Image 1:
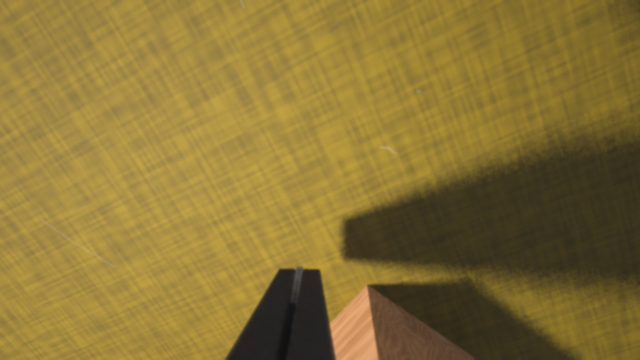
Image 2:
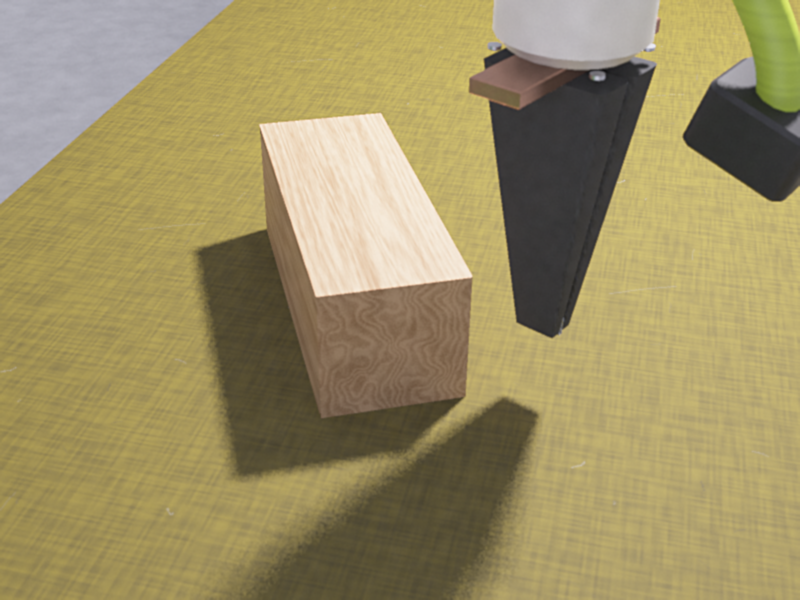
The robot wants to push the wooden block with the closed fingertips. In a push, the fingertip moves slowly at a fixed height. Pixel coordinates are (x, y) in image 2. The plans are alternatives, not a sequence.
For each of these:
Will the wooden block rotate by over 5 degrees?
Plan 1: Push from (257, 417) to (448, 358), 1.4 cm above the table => Yes
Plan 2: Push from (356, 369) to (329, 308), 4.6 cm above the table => No
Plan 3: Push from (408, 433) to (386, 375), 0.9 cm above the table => No
